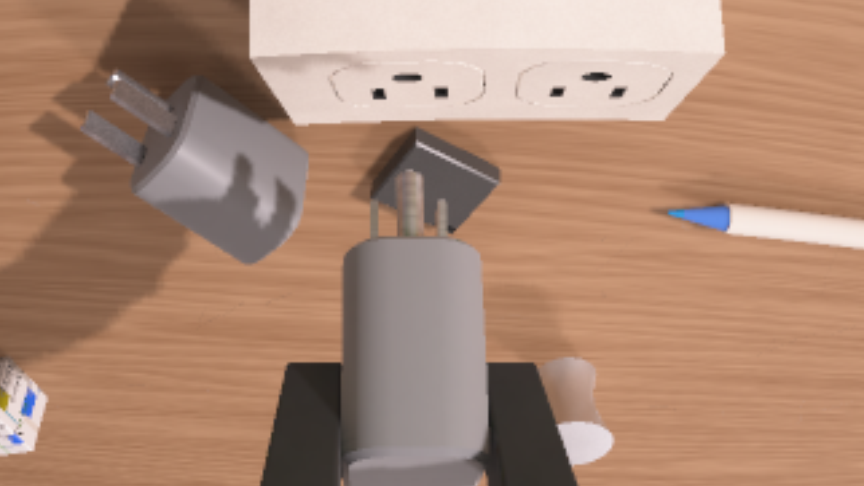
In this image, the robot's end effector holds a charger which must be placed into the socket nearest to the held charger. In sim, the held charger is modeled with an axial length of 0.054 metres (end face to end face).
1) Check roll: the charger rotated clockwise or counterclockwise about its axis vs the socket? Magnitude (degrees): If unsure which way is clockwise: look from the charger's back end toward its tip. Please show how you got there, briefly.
Across its tip, its midline runs from (369, 193) to (446, 193)
Matched to the socket, that would run from (369, 194) to (446, 191)
So it's rolled about 5° clockwise
=> 5° clockwise

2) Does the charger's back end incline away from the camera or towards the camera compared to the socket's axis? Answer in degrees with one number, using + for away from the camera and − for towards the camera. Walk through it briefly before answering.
If it were straight, the charger would be seen about 80° from end-on
It's seen about 59° from end-on
Its back end leans 80 - 59 = 21° towards the camera, so its tip points away from the camera
=> -21

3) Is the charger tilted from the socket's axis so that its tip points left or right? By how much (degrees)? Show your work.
Tip at (408, 193)
50 mm back along its center line: (412, 458)
If it were straight, that would be at (411, 465)
The difference has a component of 1.4 px right
At about 5.76 px/mm, that's 1.4 / 5.76 = 0.2 mm
Its back end leans asin(0.2 / 50) = 0° that way
=> 0°

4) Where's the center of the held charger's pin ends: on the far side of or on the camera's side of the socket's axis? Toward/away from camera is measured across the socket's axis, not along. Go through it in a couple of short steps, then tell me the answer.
Tip at (408, 193), socket at (408, 86)
Gap along the axis ≈ 23.7 mm
Pushed straight in, it lands at (405, 70)
Its miss has a component of 15.5 px towards the camera
Scale that way ≈ 1.47 px/mm
Offset = 15.5 / 1.47 = 10.5 mm
=> camera's side

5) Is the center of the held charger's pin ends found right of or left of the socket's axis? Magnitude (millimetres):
0.5 mm left

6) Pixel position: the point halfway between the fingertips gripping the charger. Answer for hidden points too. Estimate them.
(411, 391)

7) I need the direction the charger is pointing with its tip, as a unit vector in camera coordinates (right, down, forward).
[0.00, -0.94, 0.34]

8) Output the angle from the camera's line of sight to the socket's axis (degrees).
74

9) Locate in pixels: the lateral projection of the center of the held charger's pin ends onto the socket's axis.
(410, 202)
